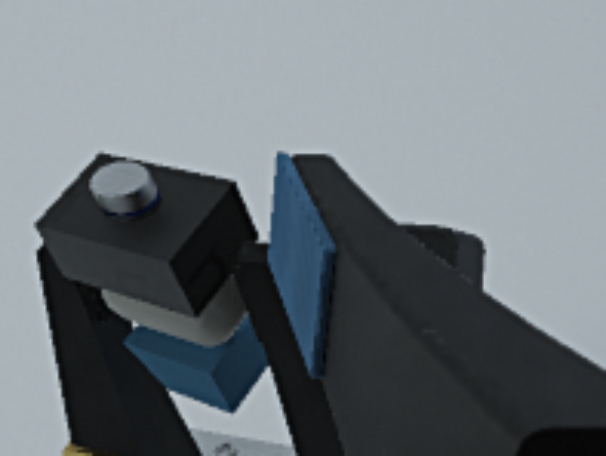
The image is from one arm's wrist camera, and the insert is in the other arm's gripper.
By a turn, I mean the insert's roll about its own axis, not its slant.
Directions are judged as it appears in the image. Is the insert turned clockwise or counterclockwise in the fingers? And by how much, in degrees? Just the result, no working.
Clockwise, 11°

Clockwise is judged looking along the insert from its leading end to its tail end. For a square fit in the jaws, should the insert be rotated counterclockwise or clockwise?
Counterclockwise
